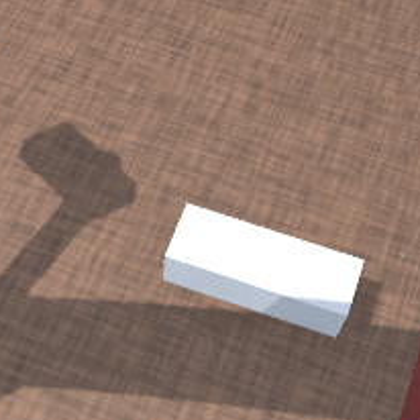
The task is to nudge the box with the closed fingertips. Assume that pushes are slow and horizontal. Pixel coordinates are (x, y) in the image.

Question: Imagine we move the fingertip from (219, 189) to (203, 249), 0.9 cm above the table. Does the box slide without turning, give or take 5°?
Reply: No.
